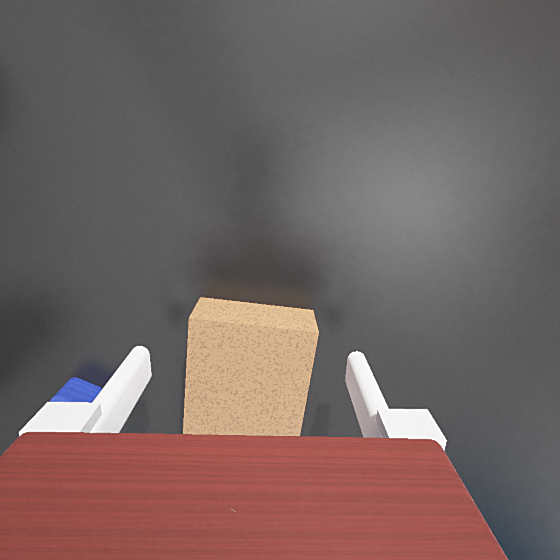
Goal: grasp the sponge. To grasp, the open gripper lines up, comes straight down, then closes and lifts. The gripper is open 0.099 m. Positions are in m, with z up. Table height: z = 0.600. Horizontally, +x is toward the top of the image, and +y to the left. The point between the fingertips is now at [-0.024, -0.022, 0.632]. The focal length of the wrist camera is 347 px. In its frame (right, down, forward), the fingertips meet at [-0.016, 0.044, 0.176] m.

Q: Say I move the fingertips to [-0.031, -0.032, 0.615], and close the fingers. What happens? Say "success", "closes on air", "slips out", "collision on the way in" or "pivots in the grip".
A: success

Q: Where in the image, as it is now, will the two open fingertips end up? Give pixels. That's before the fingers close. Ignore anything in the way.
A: [180, 359] and [357, 364]

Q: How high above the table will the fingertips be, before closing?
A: 0.015 m
